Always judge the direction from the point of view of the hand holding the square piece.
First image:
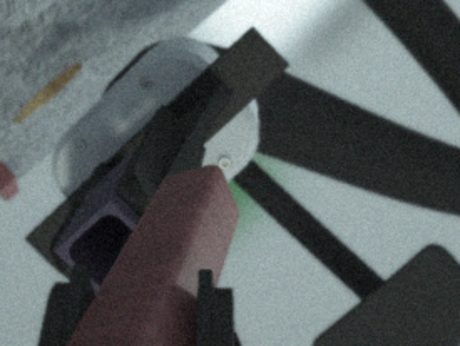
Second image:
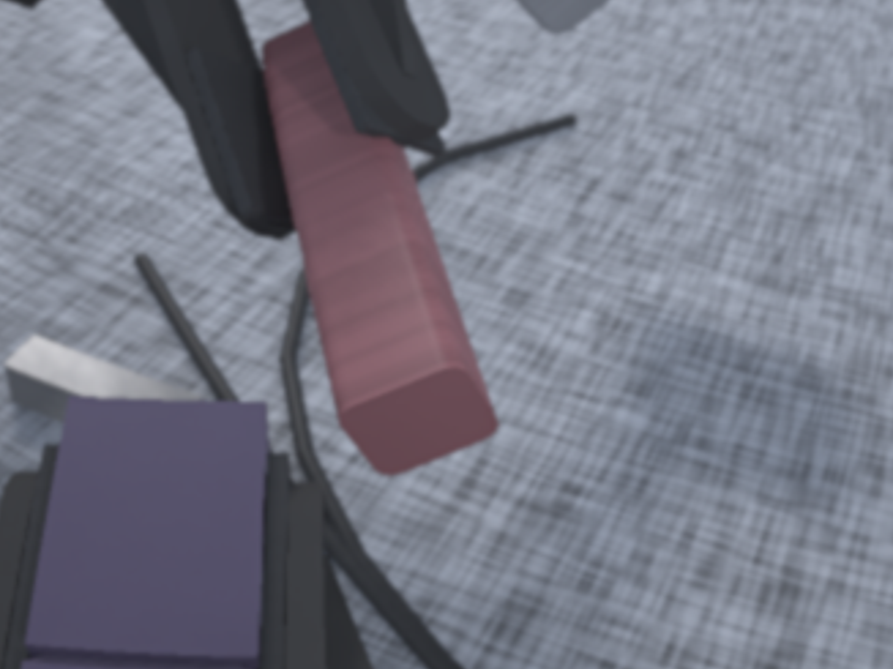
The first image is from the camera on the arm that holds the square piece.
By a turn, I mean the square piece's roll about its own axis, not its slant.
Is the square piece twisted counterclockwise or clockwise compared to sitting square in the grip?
Counterclockwise
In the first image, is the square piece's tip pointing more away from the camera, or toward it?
Away
